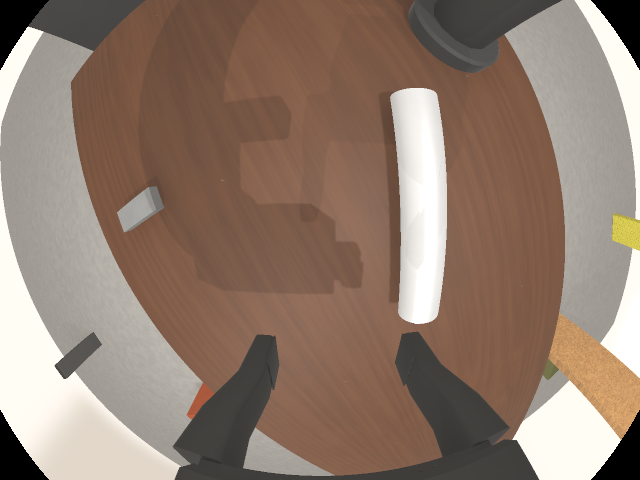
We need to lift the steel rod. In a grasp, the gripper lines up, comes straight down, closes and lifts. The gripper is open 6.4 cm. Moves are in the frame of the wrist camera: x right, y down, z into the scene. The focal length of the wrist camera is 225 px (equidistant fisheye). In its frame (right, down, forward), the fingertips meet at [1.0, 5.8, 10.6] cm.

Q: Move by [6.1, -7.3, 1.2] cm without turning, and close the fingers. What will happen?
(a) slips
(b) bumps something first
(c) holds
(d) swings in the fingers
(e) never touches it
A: e

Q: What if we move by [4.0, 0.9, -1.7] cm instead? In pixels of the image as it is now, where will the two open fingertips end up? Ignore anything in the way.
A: [359, 384] and [472, 364]

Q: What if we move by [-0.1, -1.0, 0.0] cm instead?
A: [275, 333] and [399, 331]

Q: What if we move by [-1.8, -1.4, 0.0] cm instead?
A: [242, 324] and [367, 327]

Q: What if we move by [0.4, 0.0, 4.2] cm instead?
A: [293, 323] and [384, 321]

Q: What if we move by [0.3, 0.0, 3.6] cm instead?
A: [291, 326] and [385, 325]

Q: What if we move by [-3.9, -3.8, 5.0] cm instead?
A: [236, 267] and [323, 269]

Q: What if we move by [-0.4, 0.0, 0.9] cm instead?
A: [273, 343] and [386, 342]

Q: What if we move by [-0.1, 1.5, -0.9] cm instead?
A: [275, 383] and [398, 380]
